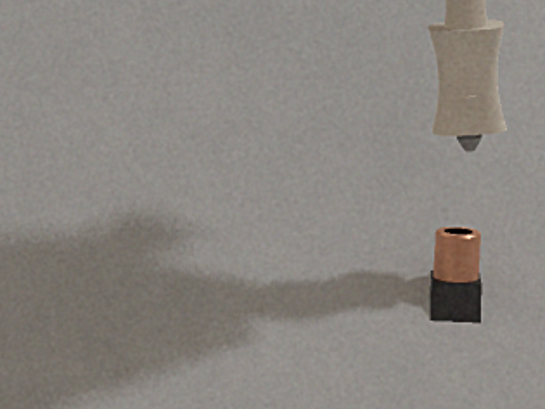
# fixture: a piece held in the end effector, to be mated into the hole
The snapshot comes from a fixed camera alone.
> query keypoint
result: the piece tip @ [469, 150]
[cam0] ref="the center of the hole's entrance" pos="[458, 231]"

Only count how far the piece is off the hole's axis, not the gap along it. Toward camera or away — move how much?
3 mm toward the camera.
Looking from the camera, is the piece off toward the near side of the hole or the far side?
Far side
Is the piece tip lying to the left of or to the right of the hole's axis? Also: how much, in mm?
2 mm right
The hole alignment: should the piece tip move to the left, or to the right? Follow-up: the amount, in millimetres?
2 mm left
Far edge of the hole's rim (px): [458, 228]
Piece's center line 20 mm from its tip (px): [467, 67]
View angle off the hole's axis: 77°
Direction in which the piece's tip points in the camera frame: [0.07, 0.94, 0.32]
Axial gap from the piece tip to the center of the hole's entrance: 19 mm
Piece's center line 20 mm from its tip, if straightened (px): [475, 67]
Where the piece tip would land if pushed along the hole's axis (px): [464, 228]
